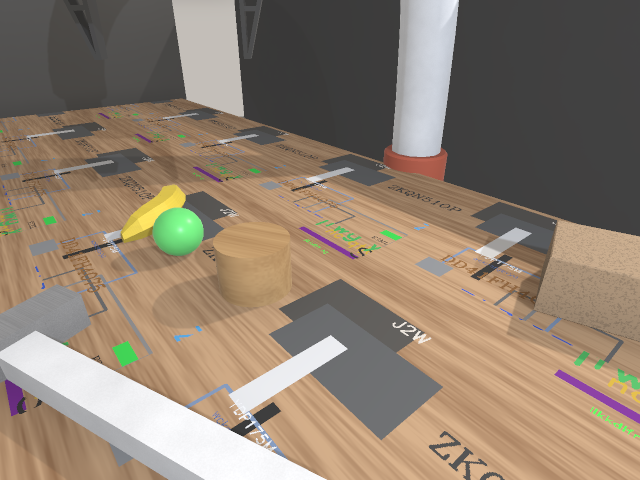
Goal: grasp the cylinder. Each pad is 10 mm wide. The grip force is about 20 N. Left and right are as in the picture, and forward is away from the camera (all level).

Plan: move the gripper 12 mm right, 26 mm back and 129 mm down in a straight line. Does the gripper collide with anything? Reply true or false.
true
